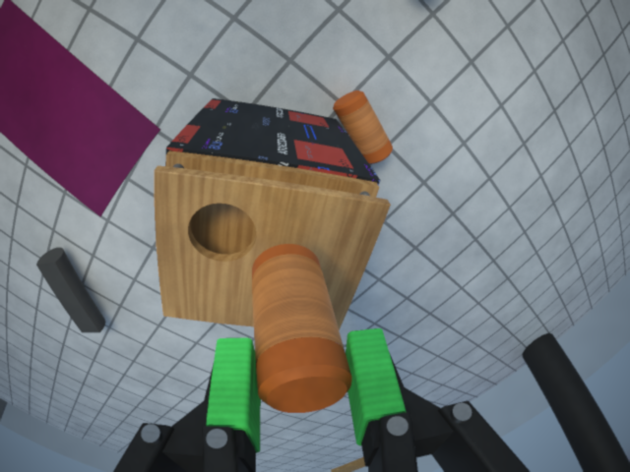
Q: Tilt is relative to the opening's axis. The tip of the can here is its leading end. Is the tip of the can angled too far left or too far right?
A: Too far left
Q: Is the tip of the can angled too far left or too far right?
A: Too far left
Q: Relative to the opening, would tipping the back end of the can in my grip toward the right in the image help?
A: No
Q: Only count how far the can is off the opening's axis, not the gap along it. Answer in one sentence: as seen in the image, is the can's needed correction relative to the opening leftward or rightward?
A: Its needed correction is leftward.
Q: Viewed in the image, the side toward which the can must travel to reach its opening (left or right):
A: Left
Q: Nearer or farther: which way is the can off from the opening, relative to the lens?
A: Farther
